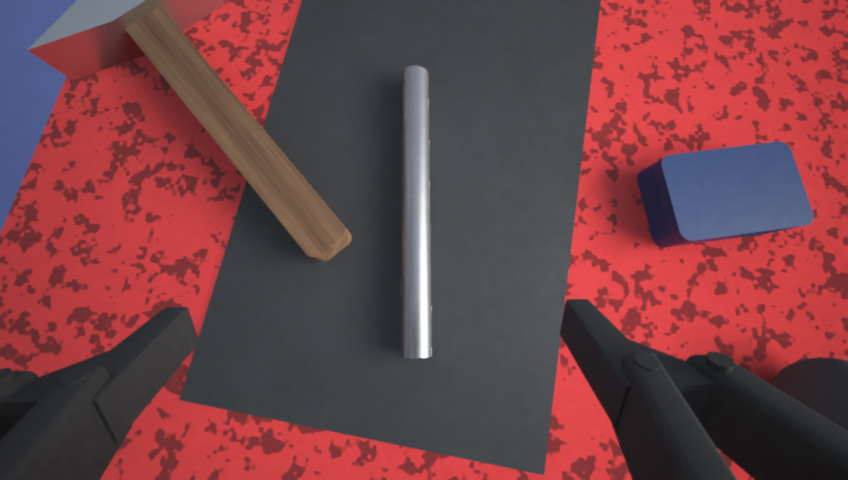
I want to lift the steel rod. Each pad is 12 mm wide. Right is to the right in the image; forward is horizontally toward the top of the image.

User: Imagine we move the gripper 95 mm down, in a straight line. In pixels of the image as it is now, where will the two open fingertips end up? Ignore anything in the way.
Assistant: [302, 316] and [491, 312]

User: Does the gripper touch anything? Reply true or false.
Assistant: false

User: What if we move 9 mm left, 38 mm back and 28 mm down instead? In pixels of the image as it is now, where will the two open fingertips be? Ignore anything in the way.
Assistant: [203, 441] and [510, 432]

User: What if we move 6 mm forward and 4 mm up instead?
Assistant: [186, 304] and [567, 297]

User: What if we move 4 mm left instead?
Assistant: [177, 325] and [546, 317]

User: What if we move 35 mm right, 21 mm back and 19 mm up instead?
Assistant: [292, 431] and [760, 418]

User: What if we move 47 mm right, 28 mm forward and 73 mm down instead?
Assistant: [387, 259] and [592, 256]

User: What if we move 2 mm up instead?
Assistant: [191, 325] and [566, 317]

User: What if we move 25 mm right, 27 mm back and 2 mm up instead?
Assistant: [276, 435] and [667, 424]

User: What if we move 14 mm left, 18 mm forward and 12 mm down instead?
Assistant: [178, 263] and [498, 258]
